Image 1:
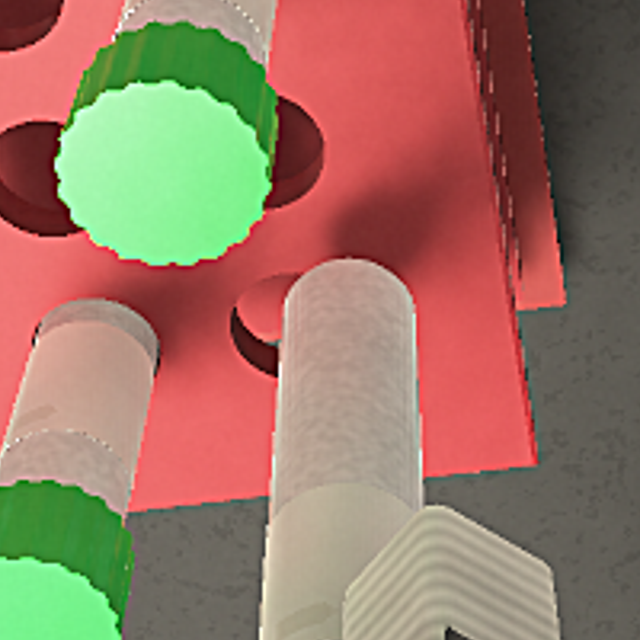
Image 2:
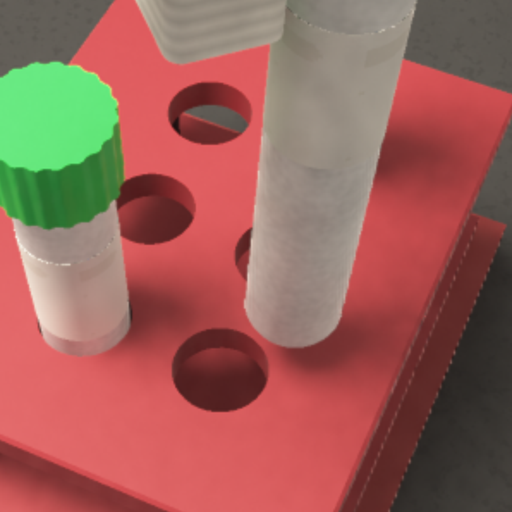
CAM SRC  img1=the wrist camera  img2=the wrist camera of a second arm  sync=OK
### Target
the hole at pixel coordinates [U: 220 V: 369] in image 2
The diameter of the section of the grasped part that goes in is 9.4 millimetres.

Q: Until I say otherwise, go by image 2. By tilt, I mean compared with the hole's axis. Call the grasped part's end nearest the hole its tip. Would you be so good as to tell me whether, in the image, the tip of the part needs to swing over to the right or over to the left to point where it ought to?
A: It needs to swing 2° over to the right.
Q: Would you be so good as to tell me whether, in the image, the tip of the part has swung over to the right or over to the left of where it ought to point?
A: It has swung 2° over to the left.
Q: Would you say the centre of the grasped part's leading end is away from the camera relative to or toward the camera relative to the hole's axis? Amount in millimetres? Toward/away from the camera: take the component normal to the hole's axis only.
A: away, 3.2 mm
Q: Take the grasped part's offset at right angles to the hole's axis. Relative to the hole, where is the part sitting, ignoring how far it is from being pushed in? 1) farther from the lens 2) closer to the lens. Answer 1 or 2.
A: 1
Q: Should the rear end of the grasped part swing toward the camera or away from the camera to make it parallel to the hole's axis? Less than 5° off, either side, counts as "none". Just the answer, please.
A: none
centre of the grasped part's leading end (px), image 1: (349, 309)
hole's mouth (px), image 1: (295, 327)
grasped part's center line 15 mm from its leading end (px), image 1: (347, 438)
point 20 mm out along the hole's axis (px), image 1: (278, 504)
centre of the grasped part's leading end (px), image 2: (292, 311)
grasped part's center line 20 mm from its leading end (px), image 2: (316, 170)
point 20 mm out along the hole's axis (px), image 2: (220, 248)
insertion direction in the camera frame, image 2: [-0.01, 0.49, 0.87]
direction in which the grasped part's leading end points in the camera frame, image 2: [-0.04, 0.50, 0.87]
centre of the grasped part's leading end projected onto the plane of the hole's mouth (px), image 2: (288, 346)
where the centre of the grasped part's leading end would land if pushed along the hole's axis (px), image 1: (351, 259)
